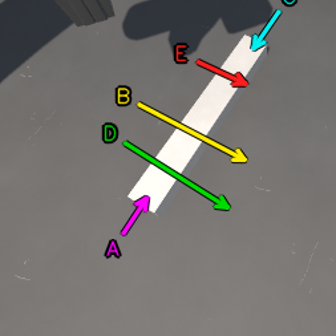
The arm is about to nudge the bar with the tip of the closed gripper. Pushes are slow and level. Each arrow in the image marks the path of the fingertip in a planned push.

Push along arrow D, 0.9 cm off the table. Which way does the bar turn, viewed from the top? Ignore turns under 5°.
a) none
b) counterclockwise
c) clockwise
b
